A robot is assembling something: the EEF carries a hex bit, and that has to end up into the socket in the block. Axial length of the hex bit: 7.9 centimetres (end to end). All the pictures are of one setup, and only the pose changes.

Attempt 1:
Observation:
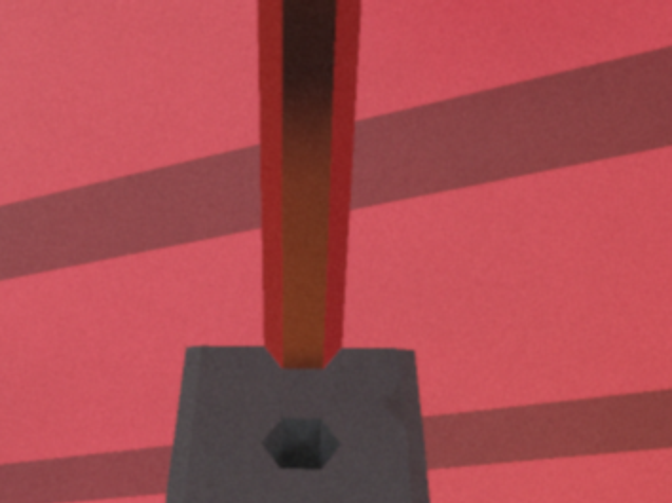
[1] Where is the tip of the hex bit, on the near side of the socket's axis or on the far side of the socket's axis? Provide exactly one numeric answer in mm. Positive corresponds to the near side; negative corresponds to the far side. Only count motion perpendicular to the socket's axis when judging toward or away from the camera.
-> 0.0
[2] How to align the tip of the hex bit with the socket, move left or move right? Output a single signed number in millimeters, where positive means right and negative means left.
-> 0.0
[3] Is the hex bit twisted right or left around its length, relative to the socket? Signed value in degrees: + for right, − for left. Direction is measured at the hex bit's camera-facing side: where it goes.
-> 0
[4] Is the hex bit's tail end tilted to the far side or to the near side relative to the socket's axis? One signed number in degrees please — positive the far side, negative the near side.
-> 0
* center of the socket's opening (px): [301, 443]
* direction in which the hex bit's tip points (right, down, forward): [-0.01, 0.68, 0.73]

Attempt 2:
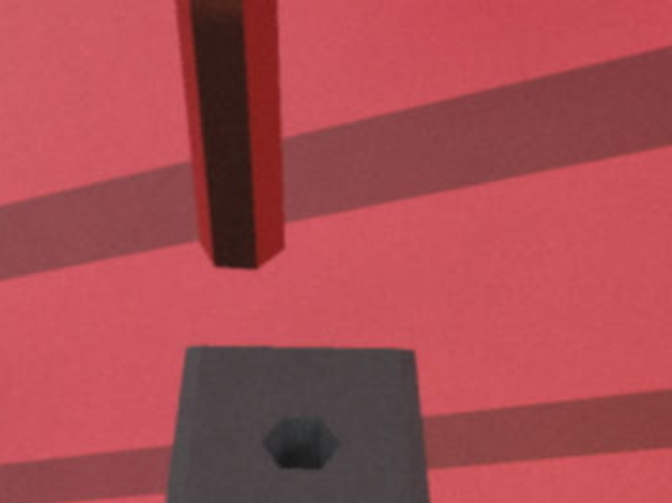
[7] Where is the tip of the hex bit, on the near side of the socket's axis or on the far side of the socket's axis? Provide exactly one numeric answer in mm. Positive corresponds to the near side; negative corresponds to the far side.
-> 0.2
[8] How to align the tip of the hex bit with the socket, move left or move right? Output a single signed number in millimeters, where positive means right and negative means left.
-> 4.2
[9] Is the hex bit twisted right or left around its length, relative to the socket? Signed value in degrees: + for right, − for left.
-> -7
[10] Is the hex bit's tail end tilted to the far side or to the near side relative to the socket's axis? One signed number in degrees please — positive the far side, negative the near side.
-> 1
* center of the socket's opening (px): [301, 443]
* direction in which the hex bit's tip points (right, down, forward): [0.02, 0.69, 0.72]

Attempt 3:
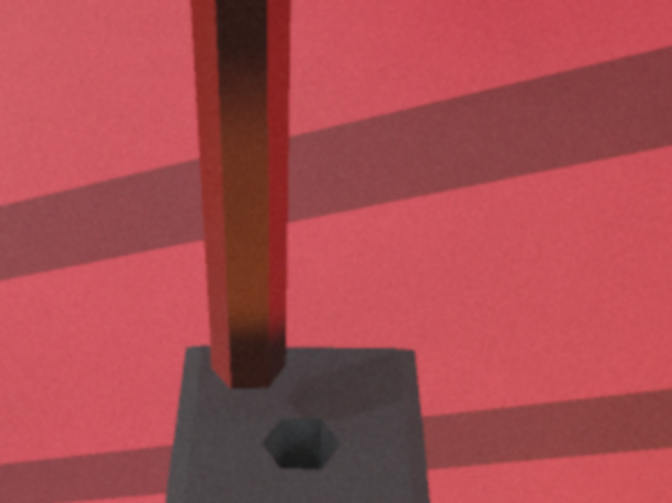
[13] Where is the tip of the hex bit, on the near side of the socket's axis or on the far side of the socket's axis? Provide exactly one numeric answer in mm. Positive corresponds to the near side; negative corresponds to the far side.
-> -2.5
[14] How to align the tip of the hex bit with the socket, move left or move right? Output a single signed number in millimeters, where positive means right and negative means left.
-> 4.2
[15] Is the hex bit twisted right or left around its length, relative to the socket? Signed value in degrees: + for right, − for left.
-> 4
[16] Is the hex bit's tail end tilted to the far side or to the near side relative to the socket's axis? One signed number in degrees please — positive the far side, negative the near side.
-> 0
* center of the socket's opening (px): [301, 443]
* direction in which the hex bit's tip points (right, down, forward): [-0.02, 0.67, 0.74]
